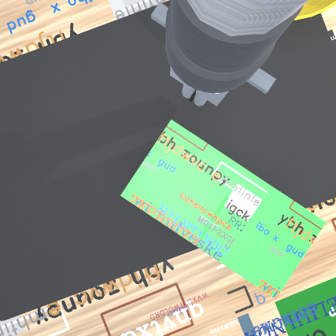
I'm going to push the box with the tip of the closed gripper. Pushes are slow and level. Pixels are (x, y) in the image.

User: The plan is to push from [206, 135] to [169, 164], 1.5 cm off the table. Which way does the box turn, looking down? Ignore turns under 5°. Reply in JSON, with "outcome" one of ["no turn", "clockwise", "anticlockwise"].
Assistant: {"outcome": "anticlockwise"}
